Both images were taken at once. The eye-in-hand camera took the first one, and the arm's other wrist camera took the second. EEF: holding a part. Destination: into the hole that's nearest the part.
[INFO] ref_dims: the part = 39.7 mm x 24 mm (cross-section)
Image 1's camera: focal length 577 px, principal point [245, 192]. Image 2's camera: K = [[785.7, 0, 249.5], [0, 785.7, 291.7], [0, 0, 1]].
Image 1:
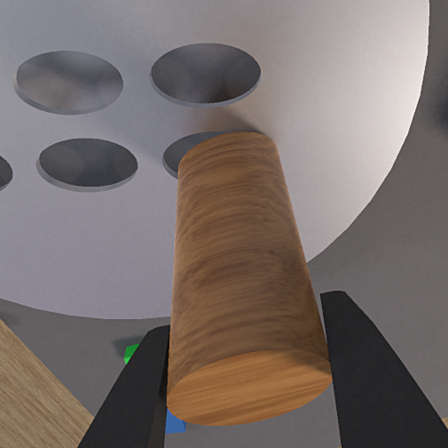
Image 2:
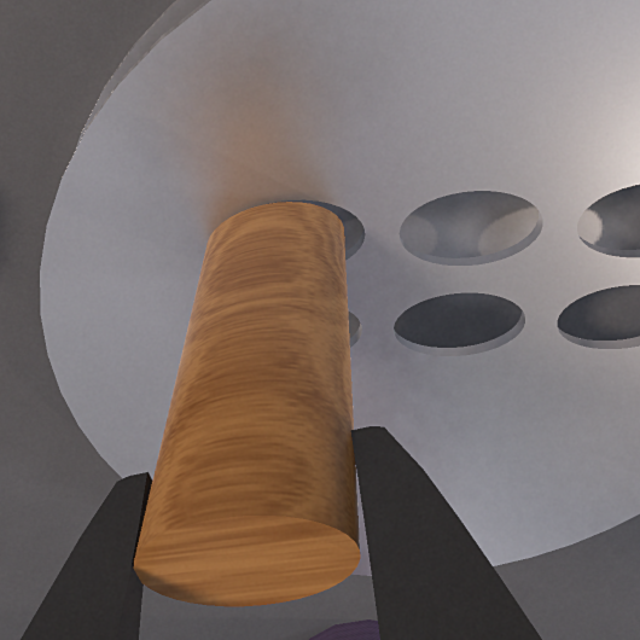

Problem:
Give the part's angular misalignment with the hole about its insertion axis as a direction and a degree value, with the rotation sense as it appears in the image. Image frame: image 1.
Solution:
anticlockwise 13 deg
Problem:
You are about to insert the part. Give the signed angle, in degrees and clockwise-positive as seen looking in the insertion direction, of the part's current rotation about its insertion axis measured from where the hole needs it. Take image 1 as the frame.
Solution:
-13°
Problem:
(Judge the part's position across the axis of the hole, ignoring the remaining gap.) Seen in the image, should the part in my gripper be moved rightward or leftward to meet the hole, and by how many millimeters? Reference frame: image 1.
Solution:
Leftward, 5.6 mm
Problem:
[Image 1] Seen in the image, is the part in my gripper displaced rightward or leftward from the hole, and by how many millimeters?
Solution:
Rightward, 5.6 mm
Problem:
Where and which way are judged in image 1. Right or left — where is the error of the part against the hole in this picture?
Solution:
Right
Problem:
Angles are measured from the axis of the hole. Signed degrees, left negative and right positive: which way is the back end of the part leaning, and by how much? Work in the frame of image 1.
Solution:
+4°
